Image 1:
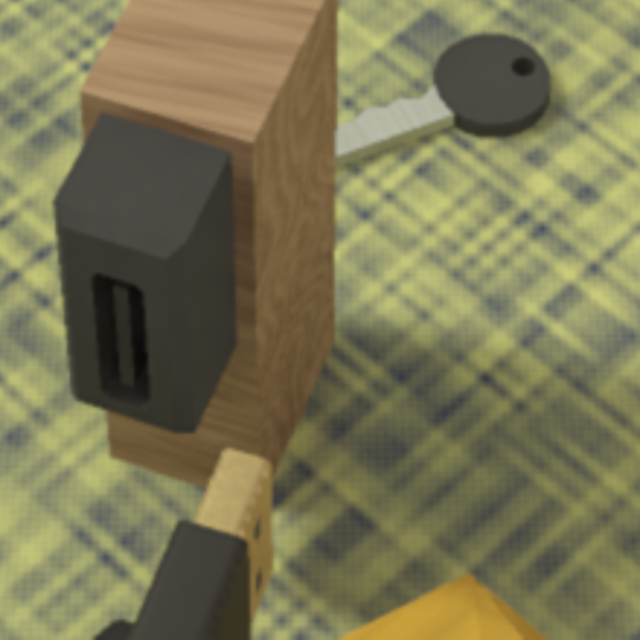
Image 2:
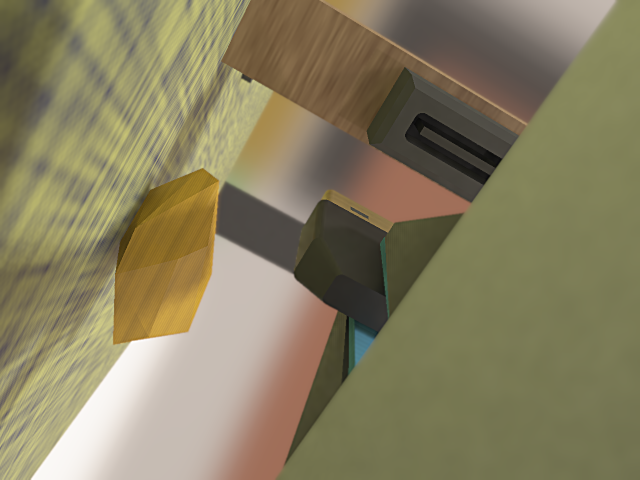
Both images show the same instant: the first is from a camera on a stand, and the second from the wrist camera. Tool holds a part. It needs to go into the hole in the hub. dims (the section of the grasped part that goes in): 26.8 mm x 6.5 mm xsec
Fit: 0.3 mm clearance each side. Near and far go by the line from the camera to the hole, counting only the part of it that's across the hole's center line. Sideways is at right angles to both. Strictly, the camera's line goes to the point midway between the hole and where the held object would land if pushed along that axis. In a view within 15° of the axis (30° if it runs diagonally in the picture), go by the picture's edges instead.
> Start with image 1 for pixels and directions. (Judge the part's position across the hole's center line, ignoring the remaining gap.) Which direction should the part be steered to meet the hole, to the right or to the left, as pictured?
It should be steered to the left.

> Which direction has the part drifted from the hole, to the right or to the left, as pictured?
It has drifted to the right.

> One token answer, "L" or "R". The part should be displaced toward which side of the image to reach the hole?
L

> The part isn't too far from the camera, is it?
Yes, it is.

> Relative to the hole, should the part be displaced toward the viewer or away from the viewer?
Toward the viewer

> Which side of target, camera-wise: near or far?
Far.

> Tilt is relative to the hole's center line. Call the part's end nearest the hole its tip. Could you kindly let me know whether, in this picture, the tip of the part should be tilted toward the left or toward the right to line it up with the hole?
The tip should be tilted toward the right.
